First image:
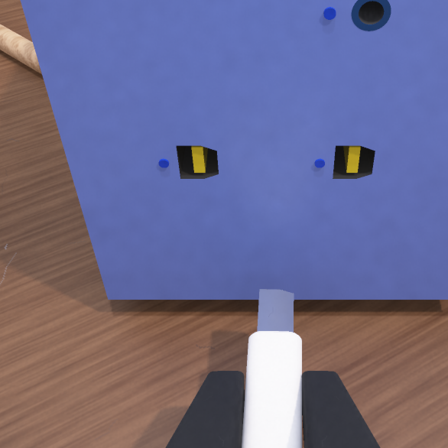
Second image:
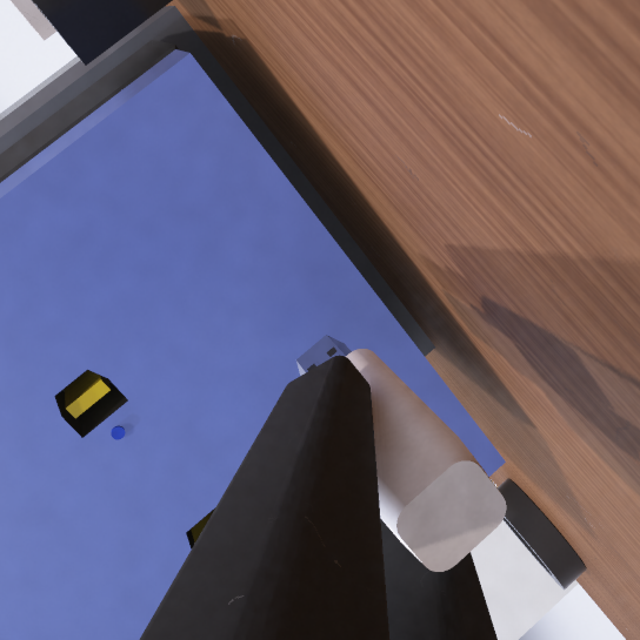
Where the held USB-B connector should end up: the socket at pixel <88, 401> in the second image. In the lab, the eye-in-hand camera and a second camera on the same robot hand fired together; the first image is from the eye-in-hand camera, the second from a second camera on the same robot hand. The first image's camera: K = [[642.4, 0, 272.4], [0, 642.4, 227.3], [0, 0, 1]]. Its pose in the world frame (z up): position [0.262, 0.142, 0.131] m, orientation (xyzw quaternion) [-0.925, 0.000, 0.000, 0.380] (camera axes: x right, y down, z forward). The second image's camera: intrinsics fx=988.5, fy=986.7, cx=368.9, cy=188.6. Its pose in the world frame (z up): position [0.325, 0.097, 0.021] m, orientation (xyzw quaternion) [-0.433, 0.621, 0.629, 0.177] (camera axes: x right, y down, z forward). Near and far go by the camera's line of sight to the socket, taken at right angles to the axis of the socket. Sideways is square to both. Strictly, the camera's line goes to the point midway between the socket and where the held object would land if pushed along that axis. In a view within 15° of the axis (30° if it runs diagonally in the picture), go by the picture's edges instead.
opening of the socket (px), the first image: (353, 162)
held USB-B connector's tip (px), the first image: (276, 300)
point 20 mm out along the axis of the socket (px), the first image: (364, 236)
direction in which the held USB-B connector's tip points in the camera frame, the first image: [0.03, -0.71, 0.70]
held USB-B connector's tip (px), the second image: (325, 364)
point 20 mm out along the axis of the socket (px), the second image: (96, 458)
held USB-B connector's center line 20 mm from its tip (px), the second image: (371, 419)
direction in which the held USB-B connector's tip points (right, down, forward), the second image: [-0.33, -0.19, 0.92]
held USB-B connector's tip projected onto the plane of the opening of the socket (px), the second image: (306, 341)
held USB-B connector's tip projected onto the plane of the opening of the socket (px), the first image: (276, 263)
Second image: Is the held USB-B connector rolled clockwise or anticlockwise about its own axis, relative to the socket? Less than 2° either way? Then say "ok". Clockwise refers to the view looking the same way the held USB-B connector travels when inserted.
ok
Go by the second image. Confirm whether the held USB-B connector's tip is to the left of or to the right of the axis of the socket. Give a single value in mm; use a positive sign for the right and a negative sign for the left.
32.6
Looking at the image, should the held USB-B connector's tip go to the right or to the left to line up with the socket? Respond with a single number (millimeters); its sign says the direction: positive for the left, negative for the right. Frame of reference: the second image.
32.6
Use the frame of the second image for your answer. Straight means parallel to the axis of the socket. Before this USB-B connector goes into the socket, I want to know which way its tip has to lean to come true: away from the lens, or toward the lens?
Away from the lens
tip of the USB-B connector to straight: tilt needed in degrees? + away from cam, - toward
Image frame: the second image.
+2°
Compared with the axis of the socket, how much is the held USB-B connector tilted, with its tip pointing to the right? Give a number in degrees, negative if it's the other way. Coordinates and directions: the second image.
-1
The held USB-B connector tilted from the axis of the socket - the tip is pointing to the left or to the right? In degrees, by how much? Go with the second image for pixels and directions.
1° left
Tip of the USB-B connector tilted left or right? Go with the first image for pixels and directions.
Right
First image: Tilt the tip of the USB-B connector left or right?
Left
